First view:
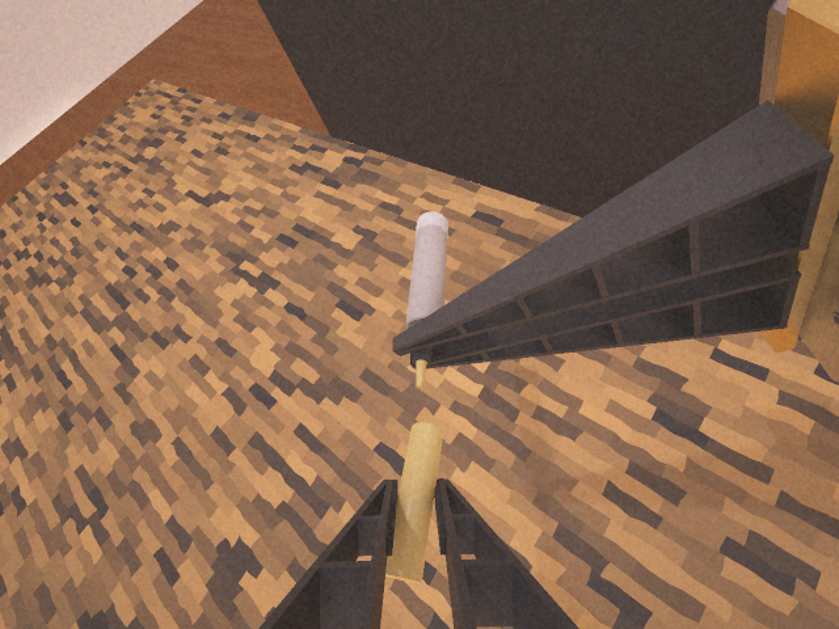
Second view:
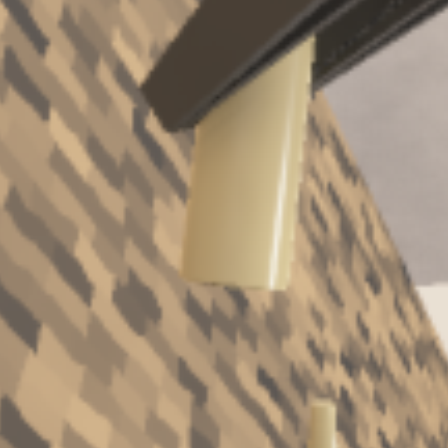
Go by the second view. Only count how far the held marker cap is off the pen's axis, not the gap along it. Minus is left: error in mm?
-9.7 mm
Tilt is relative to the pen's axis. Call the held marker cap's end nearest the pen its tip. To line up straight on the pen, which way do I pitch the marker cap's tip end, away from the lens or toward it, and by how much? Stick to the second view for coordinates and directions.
Away from the lens, 4.1°
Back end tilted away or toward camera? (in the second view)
away
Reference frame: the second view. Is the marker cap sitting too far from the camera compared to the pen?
Yes
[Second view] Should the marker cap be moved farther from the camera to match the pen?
No
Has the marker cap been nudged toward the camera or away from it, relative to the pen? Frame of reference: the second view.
Away from it
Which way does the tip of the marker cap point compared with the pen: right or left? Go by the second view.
Left
